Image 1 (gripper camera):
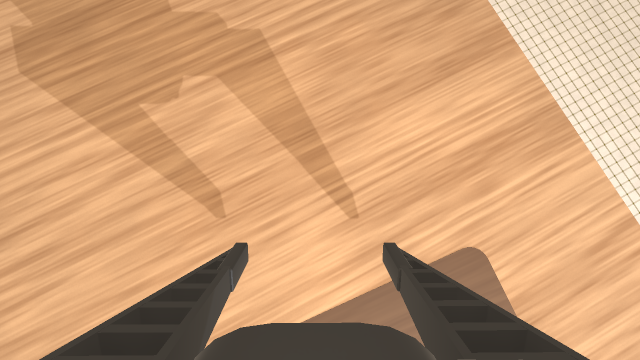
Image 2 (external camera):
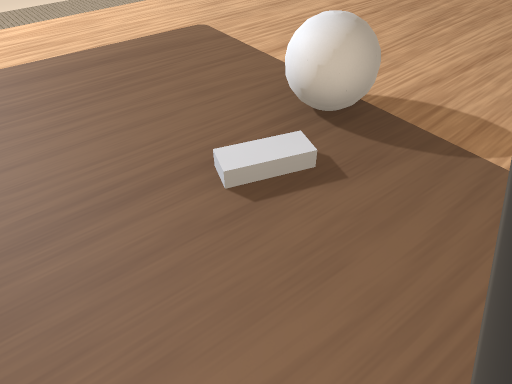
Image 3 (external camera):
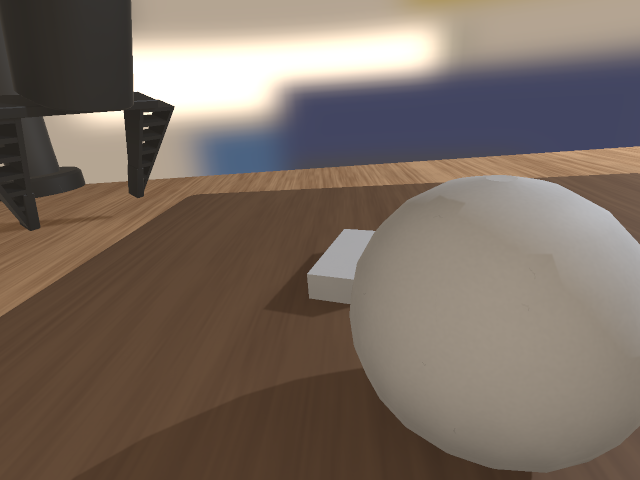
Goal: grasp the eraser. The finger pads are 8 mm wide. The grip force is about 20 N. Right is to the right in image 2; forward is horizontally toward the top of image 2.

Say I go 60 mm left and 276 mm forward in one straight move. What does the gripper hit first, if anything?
The ball
